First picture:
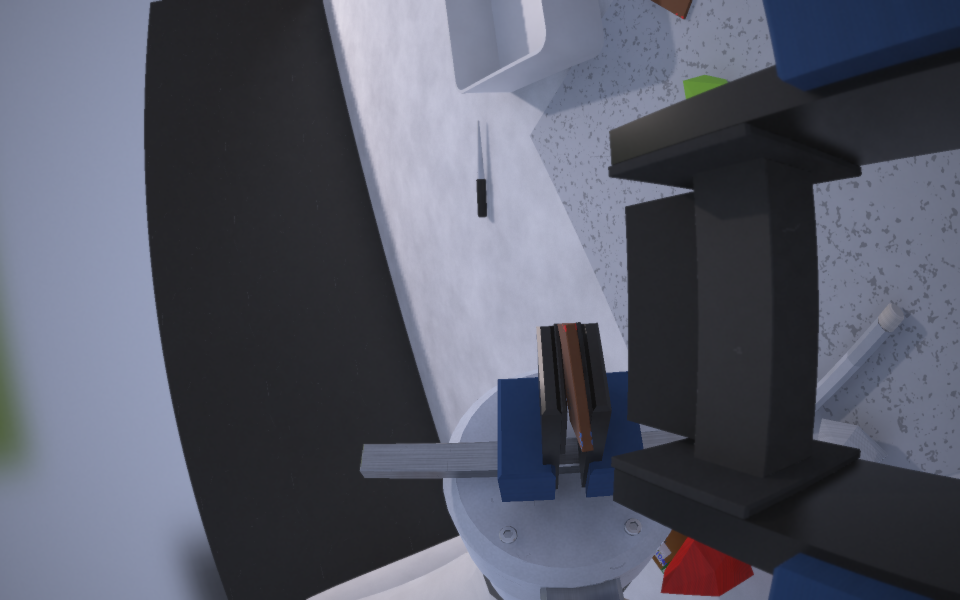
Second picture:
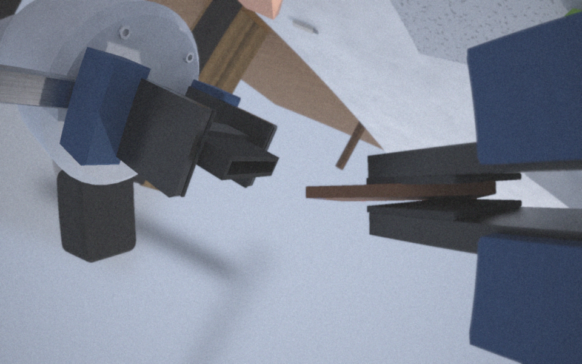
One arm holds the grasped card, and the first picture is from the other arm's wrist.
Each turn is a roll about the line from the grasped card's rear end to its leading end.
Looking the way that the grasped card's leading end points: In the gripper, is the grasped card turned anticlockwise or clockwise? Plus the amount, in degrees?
clockwise, 5°
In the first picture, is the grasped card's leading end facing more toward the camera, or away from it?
toward
